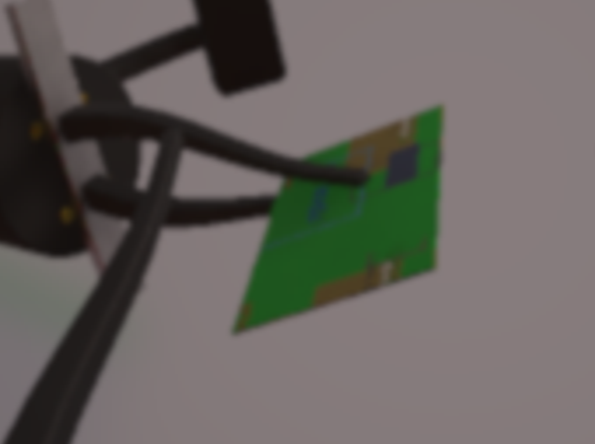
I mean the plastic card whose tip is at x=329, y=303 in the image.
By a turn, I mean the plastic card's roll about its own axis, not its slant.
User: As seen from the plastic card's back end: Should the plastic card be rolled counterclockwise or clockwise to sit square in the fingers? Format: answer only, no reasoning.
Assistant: Counterclockwise
